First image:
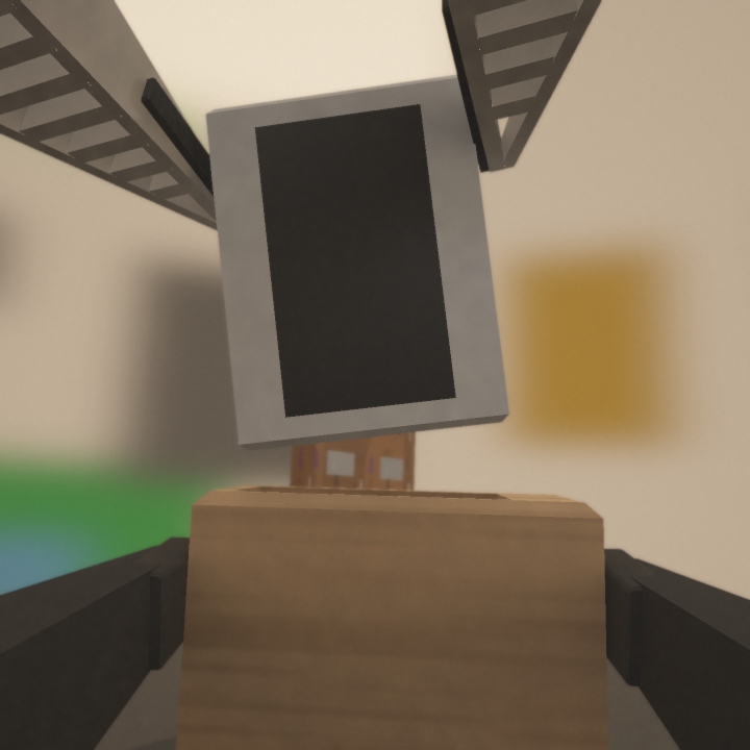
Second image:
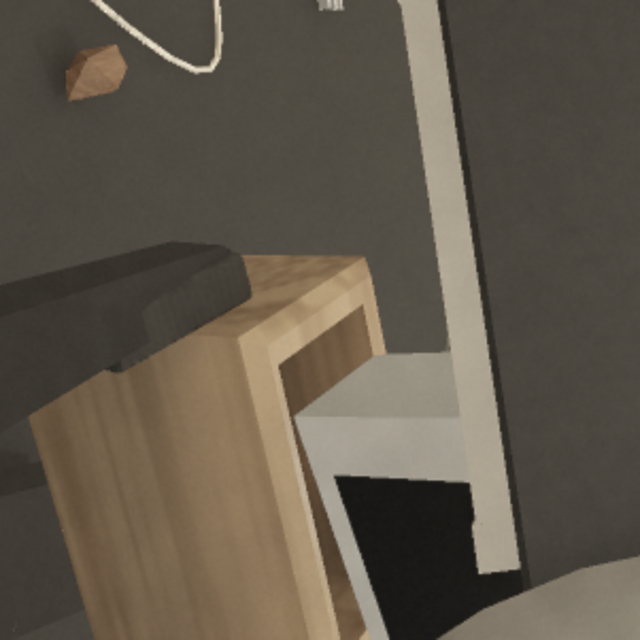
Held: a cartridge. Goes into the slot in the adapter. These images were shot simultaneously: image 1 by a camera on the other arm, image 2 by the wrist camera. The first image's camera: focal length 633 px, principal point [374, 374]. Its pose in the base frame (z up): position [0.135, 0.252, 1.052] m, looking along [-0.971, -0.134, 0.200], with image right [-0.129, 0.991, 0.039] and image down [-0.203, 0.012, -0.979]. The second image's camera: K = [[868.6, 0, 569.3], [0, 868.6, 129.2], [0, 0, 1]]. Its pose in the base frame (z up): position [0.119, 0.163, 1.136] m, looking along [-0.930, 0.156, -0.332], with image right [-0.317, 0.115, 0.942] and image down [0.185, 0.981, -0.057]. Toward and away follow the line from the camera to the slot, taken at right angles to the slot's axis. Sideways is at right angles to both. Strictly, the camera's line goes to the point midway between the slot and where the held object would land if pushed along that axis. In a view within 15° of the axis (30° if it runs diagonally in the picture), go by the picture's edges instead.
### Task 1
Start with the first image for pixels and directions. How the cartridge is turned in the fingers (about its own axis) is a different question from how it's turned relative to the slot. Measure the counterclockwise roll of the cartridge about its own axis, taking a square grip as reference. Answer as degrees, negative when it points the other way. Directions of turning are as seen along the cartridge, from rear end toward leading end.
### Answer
13

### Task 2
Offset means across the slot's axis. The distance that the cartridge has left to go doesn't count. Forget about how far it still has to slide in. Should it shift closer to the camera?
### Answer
No

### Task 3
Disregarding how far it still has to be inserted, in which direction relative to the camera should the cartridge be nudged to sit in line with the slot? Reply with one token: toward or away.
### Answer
away

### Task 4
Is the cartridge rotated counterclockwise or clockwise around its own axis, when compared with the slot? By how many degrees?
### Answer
0 deg

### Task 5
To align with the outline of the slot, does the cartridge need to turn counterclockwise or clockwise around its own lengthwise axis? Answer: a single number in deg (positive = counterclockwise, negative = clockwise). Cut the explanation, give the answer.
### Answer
0

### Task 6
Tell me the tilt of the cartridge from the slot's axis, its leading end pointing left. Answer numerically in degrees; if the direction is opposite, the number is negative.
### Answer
-8

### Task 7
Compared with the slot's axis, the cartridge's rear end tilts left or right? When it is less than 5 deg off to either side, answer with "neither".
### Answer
left

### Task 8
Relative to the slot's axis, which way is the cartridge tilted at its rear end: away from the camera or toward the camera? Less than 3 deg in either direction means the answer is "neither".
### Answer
toward

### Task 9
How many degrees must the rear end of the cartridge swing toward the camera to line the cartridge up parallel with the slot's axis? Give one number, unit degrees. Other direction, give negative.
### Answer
-4

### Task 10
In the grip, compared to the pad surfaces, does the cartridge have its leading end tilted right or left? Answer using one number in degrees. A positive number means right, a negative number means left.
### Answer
0
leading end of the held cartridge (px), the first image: [376, 434]
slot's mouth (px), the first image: [373, 492]
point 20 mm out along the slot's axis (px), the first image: [376, 390]
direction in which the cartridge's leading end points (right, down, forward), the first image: [0.11, 0.99, -0.06]
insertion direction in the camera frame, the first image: [-0.03, 0.99, -0.13]
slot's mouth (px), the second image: [354, 475]
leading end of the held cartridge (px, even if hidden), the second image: [378, 527]
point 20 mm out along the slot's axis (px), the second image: [462, 490]
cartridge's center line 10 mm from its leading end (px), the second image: [431, 532]
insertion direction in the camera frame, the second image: [-0.92, 0.05, 0.40]
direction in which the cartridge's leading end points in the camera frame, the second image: [-0.86, 0.16, 0.49]
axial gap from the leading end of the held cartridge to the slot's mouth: 10.9 mm
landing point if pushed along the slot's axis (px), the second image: [319, 517]
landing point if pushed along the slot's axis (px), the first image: [374, 495]

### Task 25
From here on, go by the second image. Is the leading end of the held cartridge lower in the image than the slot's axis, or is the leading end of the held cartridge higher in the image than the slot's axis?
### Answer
lower
